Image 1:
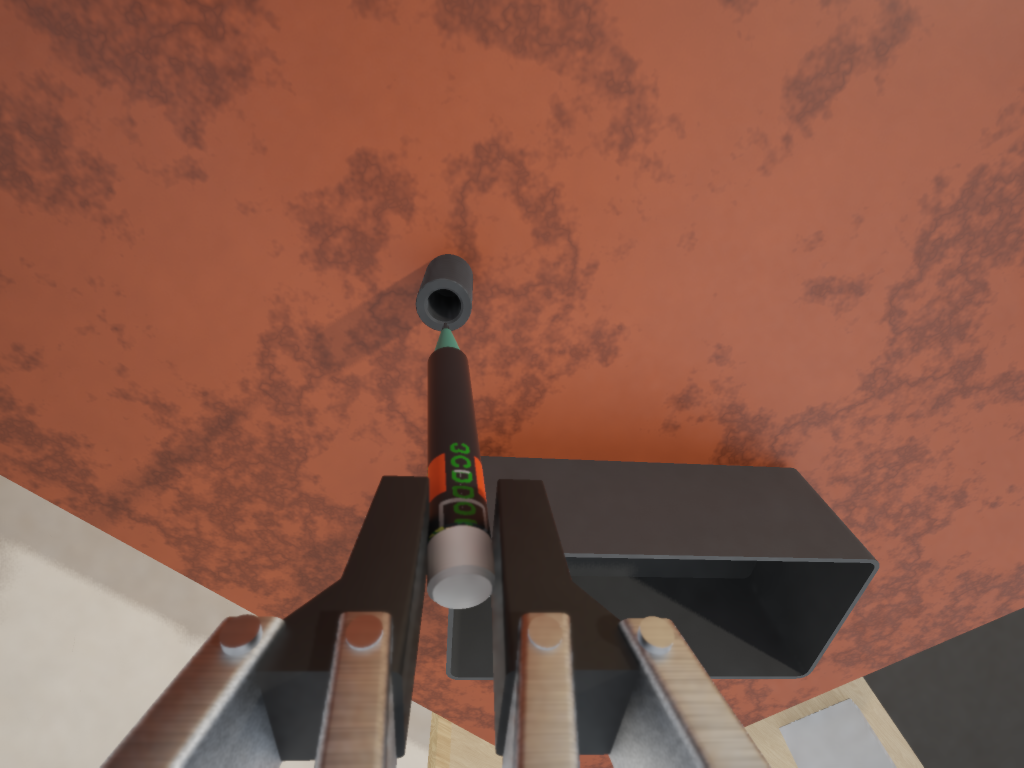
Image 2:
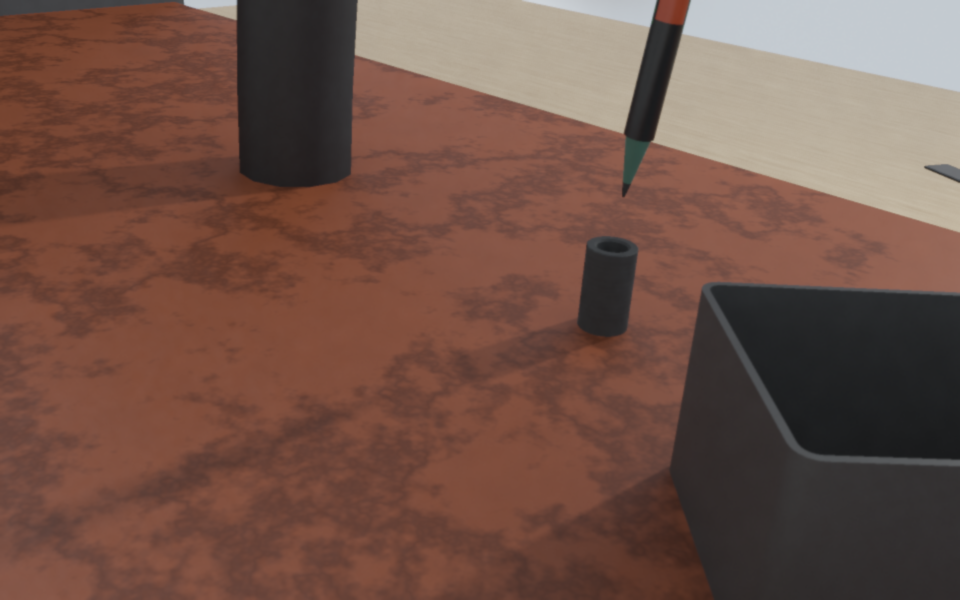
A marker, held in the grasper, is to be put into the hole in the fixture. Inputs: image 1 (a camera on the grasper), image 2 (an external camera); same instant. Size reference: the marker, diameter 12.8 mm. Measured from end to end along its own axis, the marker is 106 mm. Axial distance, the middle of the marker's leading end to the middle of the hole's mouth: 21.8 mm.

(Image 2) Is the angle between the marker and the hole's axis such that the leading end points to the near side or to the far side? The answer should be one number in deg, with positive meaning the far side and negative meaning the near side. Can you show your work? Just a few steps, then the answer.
Leading end at x=623, y=196
50 mm back along its center line: x=652, y=82
If it were straight, that would be at x=639, y=78
The difference has a component of 1.7 px to the near side
At about 0.55 px/mm, that's 1.7 / 0.55 = 3.1 mm
Its back end leans asin(3.1 / 50) = 4° that way, so its leading end points to the far side
So: +4

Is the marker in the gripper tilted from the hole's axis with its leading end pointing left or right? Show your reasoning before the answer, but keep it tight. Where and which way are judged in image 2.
Leading end at x=623, y=196
50 mm back along its center line: x=652, y=82
If it were straight, that would be at x=639, y=78
The difference has a component of 13.9 px right
At about 2.54 px/mm, that's 13.9 / 2.54 = 5.5 mm
Its back end leans asin(5.5 / 50) = 6° that way, so its leading end points left
So: Left

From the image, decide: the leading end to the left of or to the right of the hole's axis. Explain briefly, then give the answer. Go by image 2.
Leading end at x=623, y=196, hole at x=612, y=245
Gap along the axis ≈ 21.8 mm
Pushed straight in, it lands at x=616, y=244
Its miss has a component of 4.1 px right
Scale that way ≈ 2.34 px/mm
Offset = 4.1 / 2.34 = 1.8 mm
So: Right

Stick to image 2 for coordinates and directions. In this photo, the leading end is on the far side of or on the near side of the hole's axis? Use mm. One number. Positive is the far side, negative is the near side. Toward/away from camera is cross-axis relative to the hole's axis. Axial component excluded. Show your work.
Image 2: leading end at x=623, y=196, hole at x=612, y=245
Image 1: leading end at x=445, y=324, hole at x=443, y=306
Let g be the gap along the axis, d the offset away from image 2's camera, and s the offset to the right in image 2
s ≈ 1.7 mm
In image 2 it looks 20.9 mm out along the axis: 0.93 g + 0.37 d = 20.9
In image 1 it looks 6.2 mm out along the axis: 0.35 g - 0.94 d + 0.05 s = 6.2
Solving: g = 21.8 mm, d = 1.6 mm
So: +1.6
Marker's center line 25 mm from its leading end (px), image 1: x=447, y=360
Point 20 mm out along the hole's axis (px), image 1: x=440, y=325
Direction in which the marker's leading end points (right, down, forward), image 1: [-0.14, -0.56, 0.82]
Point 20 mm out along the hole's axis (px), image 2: x=618, y=201
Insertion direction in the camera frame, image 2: [-0.06, 0.90, 0.43]
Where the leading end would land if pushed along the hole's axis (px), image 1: x=449, y=303
